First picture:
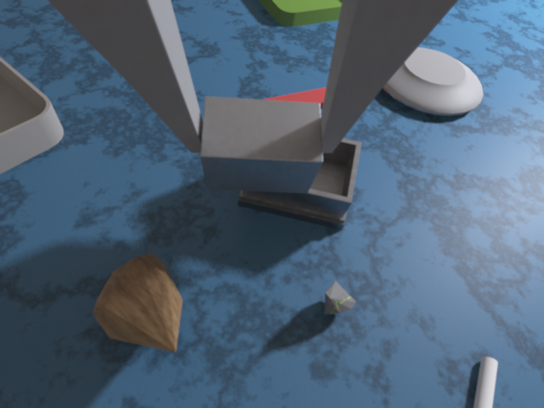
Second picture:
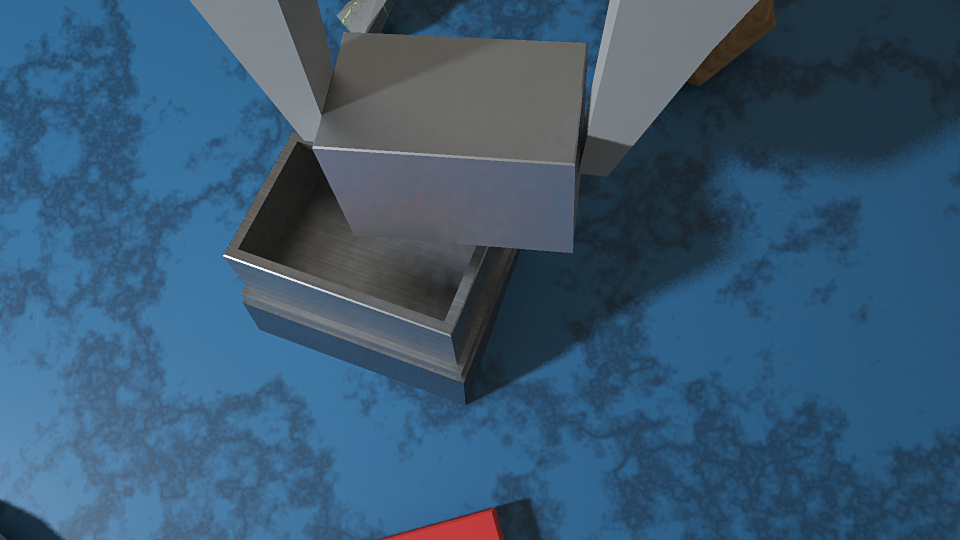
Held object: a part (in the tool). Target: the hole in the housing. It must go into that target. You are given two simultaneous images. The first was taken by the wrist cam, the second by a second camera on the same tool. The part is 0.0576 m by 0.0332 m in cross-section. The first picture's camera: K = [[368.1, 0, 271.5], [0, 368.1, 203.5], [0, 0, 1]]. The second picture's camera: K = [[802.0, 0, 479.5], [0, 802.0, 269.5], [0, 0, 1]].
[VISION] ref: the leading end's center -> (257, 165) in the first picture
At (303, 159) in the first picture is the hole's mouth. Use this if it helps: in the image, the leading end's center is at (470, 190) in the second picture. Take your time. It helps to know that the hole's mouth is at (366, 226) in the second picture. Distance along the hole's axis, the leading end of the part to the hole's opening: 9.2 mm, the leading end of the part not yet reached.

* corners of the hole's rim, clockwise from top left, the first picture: (262, 124), (356, 144), (347, 197), (247, 174)
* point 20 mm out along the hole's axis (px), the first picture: (307, 142)
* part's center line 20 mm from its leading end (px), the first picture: (260, 148)
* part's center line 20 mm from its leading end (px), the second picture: (462, 147)
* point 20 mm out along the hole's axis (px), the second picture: (353, 190)
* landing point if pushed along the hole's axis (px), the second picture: (472, 206)
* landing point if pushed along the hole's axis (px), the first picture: (257, 172)
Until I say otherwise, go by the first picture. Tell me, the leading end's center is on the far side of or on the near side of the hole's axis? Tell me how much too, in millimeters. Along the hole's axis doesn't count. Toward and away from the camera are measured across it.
near side, 13.1 mm
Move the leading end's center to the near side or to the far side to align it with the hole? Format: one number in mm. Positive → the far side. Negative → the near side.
13.1
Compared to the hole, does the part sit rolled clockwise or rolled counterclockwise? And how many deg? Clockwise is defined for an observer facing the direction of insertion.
counterclockwise, 13 degrees
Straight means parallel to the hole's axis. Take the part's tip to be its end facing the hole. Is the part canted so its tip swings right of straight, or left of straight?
Left
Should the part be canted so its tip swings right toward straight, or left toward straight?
Right
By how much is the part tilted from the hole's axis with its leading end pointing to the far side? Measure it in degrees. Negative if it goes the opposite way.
1
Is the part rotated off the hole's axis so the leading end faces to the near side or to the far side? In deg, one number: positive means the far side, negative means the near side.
1
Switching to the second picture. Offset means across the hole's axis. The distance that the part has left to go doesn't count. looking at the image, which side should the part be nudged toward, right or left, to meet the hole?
left
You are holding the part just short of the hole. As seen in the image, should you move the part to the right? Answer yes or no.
No
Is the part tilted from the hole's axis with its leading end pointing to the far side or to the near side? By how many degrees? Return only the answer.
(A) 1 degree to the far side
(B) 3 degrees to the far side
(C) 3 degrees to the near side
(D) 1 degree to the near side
C
